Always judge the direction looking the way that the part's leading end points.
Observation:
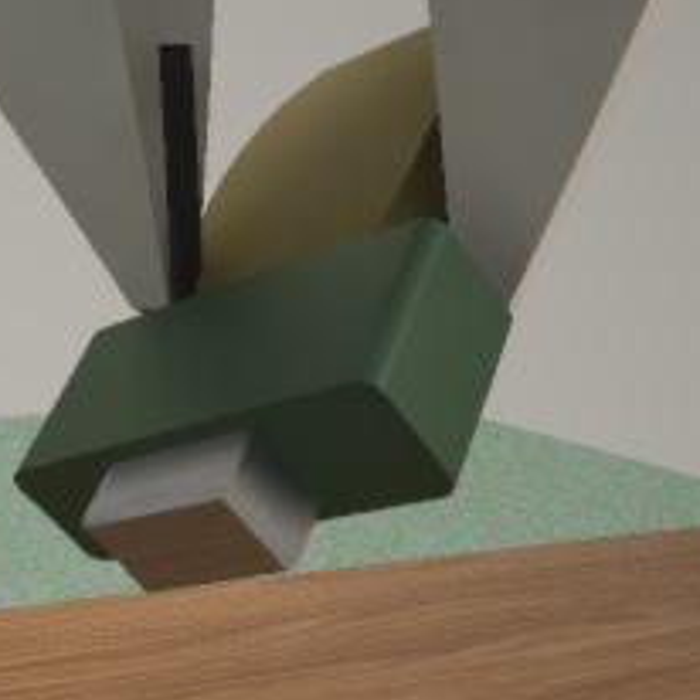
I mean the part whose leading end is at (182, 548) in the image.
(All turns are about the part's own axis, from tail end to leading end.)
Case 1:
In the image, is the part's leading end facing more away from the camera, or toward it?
Toward

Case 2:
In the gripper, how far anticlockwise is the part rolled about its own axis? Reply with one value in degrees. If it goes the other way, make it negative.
-27
